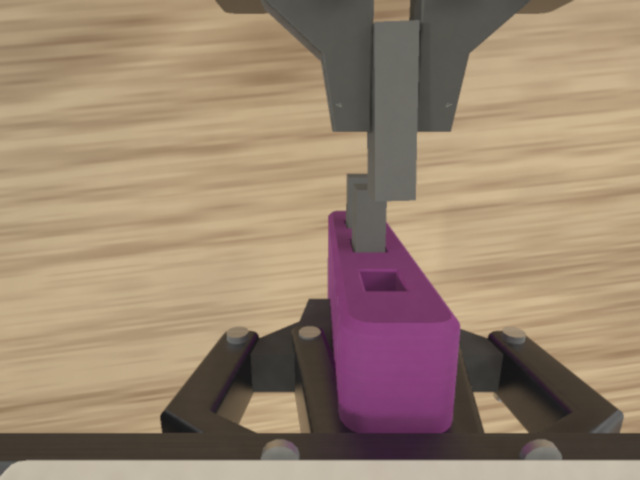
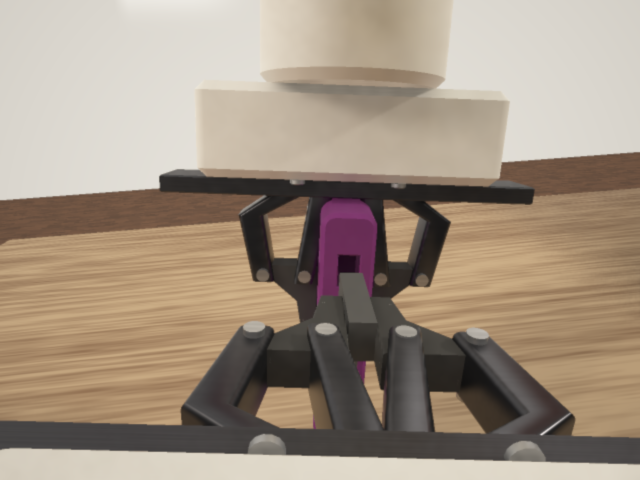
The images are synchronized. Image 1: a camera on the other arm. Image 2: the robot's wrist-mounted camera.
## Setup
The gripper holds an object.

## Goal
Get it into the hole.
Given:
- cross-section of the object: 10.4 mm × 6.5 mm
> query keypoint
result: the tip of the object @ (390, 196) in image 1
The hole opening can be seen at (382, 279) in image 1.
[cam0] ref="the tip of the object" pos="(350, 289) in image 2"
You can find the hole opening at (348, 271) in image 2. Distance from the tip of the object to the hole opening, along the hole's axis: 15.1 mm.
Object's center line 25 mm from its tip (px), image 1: (391, 38)
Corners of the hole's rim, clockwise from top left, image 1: (359, 269), (396, 269), (407, 290), (365, 290)
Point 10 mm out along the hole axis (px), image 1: (384, 225)
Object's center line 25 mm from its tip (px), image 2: (360, 339)
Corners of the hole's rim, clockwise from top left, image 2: (338, 255), (360, 256), (358, 287), (336, 286)
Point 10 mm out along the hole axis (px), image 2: (350, 284)
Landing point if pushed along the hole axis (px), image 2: (346, 268)
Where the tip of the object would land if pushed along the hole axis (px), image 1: (386, 281)
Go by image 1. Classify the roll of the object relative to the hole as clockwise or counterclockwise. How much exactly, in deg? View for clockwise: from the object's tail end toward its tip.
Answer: 0.0°
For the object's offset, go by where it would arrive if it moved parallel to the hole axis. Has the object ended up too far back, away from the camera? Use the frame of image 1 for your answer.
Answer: No
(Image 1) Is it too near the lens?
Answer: Yes
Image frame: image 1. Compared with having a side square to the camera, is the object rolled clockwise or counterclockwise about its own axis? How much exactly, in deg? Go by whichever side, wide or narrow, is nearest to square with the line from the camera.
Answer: Counterclockwise, 9.3°
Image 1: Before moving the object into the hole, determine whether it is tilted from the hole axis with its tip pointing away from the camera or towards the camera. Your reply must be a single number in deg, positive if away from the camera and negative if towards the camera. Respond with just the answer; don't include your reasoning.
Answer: -1.5
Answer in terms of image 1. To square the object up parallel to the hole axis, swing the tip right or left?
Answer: Left
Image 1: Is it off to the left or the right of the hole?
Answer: right
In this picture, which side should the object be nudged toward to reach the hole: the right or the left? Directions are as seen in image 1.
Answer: It should be nudged toward the left.
